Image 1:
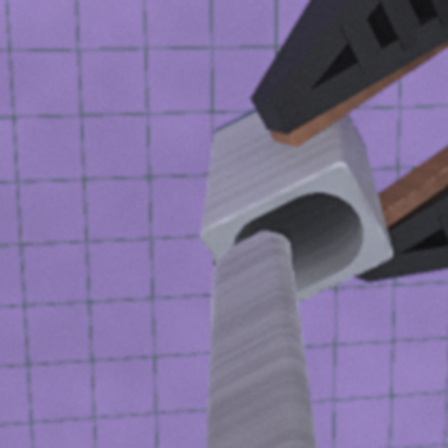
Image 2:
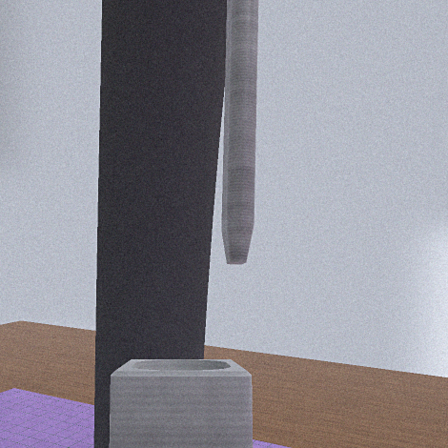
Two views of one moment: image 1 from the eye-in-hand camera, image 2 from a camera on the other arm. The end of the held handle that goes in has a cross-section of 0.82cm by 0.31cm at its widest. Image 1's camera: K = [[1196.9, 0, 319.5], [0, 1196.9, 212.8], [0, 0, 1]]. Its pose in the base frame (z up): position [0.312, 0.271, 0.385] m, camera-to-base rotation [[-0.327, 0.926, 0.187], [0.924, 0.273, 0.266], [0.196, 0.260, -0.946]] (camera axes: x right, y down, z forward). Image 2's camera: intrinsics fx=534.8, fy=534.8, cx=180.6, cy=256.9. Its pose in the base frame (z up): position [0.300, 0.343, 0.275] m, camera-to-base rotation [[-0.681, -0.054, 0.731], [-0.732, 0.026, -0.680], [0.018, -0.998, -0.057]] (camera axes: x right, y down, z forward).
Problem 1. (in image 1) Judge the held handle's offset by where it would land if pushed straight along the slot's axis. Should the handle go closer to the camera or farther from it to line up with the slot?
Farther

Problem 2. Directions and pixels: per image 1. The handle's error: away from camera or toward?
Toward the camera.

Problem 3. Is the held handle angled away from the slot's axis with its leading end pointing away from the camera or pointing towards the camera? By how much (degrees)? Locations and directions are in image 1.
3° away

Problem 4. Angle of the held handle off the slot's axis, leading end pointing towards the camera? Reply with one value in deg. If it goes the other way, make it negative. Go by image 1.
-3

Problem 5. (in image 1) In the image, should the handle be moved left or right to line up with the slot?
Right

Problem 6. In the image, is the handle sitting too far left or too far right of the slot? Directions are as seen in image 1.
Left

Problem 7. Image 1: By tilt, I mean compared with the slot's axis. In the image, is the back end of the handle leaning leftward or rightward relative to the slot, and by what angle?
Rightward, 2°
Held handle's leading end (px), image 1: (251,246)
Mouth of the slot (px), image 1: (297,245)
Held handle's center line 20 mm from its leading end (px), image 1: (254,327)
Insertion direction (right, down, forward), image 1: [-0.04, -0.36, 0.93]
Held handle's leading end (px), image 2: (236,263)
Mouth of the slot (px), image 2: (181,364)
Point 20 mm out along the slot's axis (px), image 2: (181,181)
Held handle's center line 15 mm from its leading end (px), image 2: (239,133)
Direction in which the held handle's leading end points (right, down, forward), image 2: [-0.03, 1.00, -0.08]
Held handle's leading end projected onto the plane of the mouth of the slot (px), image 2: (237,362)
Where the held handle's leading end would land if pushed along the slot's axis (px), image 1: (252,207)

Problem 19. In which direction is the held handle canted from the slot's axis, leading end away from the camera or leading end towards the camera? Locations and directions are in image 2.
Away

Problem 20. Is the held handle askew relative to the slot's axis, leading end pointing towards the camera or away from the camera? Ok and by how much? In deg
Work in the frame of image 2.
3° away
